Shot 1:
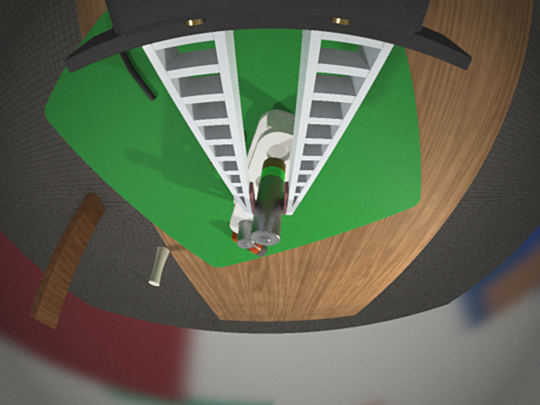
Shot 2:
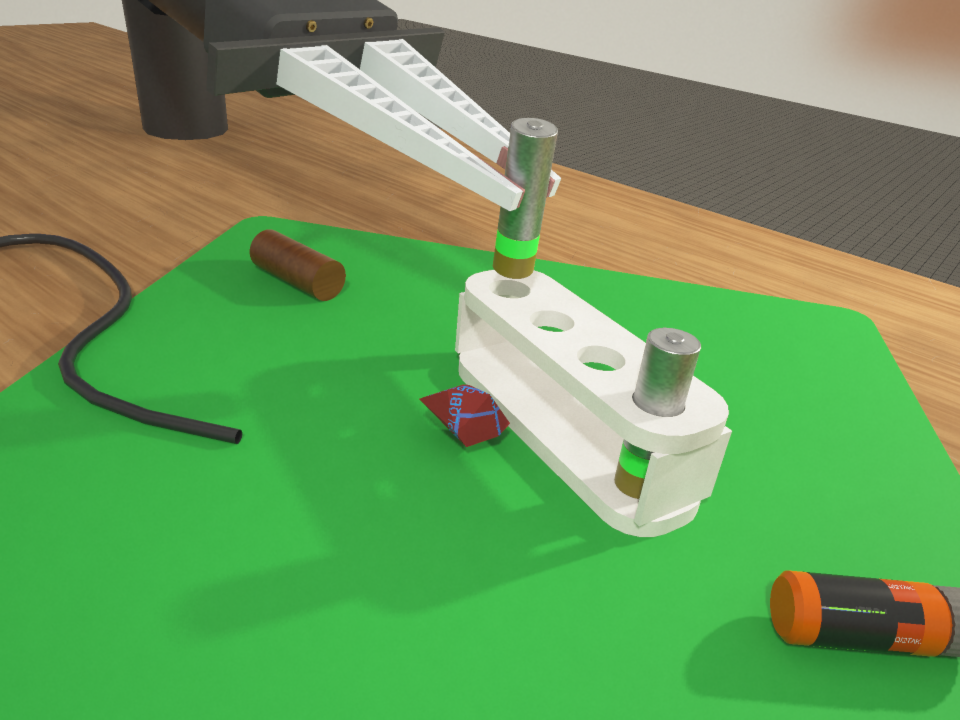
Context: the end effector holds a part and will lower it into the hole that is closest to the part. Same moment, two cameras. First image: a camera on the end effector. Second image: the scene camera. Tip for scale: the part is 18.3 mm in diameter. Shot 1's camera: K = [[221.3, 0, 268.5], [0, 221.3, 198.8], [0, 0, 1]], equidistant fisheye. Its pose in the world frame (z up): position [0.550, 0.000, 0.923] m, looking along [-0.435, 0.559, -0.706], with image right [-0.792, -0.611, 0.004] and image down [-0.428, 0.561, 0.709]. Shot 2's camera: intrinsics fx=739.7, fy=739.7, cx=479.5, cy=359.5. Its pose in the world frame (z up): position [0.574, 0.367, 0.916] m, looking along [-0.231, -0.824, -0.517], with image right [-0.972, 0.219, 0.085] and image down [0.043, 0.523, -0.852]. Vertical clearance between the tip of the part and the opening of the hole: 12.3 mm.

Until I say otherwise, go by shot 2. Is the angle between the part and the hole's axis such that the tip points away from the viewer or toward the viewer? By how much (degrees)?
Away, 9°

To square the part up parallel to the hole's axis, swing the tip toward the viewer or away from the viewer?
Toward

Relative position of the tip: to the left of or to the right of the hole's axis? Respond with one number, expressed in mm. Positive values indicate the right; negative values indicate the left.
0

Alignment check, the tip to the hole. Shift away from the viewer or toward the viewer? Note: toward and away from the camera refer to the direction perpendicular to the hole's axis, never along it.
Away

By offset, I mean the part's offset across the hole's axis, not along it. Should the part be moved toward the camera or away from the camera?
away from the camera

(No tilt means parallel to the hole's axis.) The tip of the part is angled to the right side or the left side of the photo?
It is angled to the left side.

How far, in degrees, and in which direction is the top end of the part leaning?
2° to the right
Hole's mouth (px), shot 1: (278, 154)
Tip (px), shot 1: (274, 165)
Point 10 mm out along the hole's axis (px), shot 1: (278, 161)
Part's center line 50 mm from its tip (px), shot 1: (267, 218)
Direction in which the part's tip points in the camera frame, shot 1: [0.10, -0.78, 0.62]
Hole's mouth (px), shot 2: (509, 288)
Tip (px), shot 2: (513, 267)
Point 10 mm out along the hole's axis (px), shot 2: (512, 268)
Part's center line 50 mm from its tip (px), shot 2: (529, 162)
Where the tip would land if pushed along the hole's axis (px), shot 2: (510, 293)
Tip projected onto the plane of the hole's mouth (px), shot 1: (273, 156)

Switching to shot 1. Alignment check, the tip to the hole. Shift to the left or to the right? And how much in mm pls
Right, 3 mm

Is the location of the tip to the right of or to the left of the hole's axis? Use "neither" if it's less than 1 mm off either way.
Left
